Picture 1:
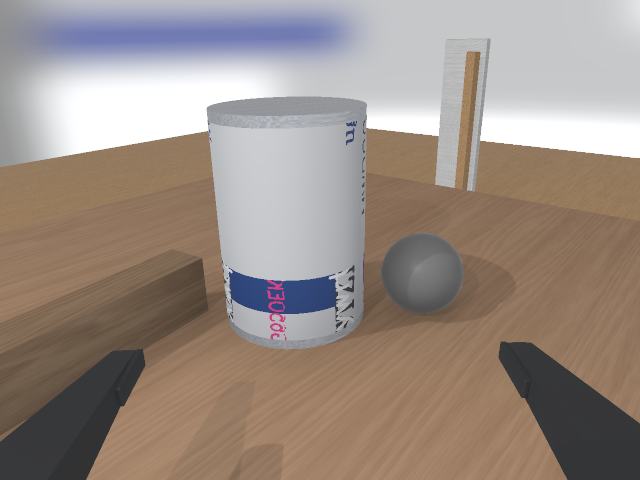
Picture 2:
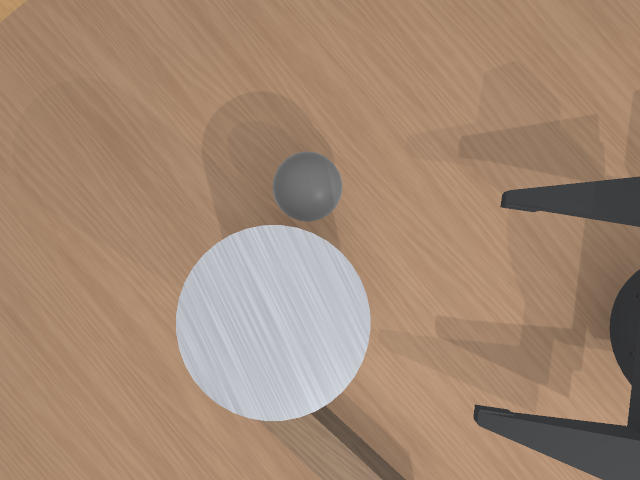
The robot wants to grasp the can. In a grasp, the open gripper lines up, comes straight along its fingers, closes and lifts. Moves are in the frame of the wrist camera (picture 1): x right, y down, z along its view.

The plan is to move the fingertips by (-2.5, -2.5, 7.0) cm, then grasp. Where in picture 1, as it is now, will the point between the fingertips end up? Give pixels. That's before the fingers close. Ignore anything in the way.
(265, 260)

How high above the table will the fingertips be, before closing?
4.6 cm

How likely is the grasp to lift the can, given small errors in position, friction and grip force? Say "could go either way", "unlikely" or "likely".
unlikely

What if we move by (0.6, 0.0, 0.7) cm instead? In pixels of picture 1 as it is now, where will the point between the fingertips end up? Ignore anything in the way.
(339, 347)

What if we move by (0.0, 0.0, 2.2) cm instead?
(321, 338)

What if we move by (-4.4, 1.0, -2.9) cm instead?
(146, 419)

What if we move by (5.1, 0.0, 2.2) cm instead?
(465, 338)

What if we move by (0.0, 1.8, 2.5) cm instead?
(321, 385)

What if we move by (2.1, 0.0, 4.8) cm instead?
(371, 325)

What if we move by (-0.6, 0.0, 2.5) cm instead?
(304, 336)
